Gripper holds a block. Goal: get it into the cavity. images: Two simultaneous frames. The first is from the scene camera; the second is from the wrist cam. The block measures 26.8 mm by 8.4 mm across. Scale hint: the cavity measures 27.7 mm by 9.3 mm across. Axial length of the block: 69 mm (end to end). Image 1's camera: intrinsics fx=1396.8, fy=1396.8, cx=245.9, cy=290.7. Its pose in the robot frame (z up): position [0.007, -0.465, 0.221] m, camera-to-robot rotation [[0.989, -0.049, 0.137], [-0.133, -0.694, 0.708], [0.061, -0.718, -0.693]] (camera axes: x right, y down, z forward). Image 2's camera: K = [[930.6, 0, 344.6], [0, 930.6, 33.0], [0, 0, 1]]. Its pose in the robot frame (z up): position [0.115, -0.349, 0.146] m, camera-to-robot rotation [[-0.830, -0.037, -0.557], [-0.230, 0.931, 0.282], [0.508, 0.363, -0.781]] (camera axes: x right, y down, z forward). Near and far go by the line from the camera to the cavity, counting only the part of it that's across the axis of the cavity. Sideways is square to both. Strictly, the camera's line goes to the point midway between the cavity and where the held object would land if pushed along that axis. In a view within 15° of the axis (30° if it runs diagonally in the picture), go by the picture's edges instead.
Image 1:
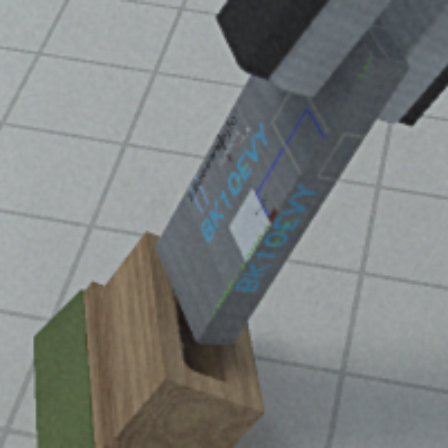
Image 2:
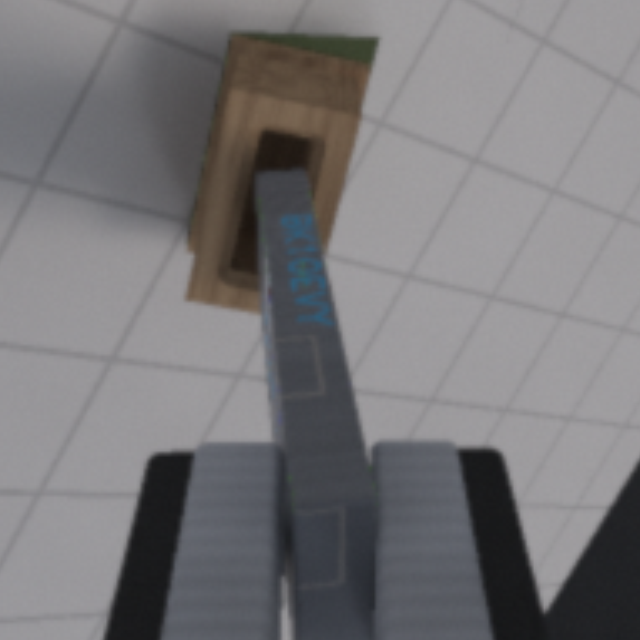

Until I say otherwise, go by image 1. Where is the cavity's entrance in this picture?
[203, 318]
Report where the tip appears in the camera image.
[192, 295]
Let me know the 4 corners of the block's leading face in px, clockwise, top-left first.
[156, 248], [187, 251], [230, 345], [197, 343]
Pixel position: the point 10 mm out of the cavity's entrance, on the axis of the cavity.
[231, 286]
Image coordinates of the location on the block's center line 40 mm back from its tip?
[283, 142]
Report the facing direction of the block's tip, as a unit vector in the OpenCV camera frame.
[-0.44, 0.70, 0.57]
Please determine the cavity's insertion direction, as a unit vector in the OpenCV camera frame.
[-0.55, 0.65, 0.53]
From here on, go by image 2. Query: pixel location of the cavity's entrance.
[270, 211]
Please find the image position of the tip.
[282, 238]
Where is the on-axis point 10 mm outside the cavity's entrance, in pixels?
[267, 241]
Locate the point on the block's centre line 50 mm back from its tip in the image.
[314, 463]
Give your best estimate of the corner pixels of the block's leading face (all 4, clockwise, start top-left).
[258, 173], [303, 170], [304, 300], [262, 304]
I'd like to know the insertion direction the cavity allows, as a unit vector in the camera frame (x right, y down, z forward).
[-0.02, -0.29, 0.96]
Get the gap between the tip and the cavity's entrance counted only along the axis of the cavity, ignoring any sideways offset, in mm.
1 mm
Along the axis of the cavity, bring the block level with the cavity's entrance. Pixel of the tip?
[282, 235]
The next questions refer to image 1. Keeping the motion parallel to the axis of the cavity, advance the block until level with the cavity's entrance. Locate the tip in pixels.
[189, 299]
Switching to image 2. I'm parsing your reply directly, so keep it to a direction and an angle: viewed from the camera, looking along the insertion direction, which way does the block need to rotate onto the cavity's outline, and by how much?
clockwise 13°
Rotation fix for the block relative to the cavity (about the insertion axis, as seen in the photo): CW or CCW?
CW
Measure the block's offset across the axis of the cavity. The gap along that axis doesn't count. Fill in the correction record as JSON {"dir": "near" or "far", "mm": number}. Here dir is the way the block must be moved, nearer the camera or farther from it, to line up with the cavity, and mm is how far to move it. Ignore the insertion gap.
{"dir": "near", "mm": 4}
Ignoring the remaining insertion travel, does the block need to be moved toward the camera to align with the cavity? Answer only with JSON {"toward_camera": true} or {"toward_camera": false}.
{"toward_camera": true}
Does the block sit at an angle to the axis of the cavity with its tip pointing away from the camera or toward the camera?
Toward
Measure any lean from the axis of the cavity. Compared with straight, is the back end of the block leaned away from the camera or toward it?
Away from the camera
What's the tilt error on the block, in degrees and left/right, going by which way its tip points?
7° left
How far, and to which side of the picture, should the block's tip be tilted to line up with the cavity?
7° to the right
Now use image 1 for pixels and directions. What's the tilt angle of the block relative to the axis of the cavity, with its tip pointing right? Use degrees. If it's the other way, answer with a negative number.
7
